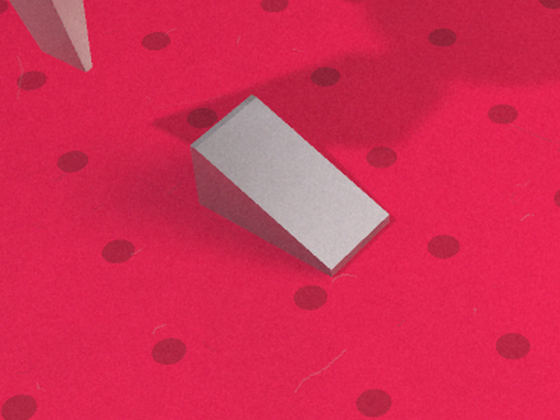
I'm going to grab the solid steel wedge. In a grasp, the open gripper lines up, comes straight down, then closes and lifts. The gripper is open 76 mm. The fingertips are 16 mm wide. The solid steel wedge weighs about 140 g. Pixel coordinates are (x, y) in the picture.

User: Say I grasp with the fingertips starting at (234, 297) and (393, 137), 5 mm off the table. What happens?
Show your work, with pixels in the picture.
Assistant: Way in: clear.
The fingers overlap it by 9 mm from their tips.
Width at the pads: 26 mm
Once gripped, the pads press on it head-on.
Weight: about 140 g
Center of mass: (274, 183), 15 mm horizontally from the middle of where it's gripped
The pads can hold that.
Answer: It's held firmly, and lifts cleanly.
